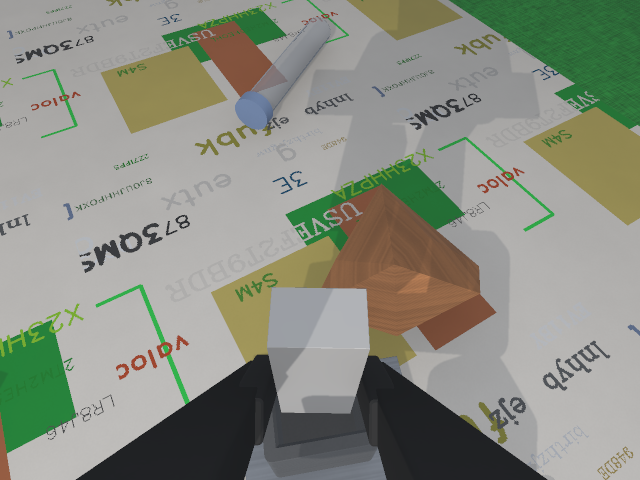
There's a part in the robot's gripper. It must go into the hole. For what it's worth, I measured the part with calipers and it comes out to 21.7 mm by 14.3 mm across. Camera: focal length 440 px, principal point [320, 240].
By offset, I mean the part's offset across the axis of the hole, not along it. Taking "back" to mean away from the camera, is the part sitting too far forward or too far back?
too far back
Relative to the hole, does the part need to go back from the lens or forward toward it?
Forward toward the lens, 2 mm.
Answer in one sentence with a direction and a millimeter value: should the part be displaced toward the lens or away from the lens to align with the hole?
It should be displaced 2 mm toward the lens.
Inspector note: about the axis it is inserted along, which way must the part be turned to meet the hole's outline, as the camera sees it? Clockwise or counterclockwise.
counterclockwise
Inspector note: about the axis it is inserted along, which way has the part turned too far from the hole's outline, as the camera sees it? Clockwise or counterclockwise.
clockwise
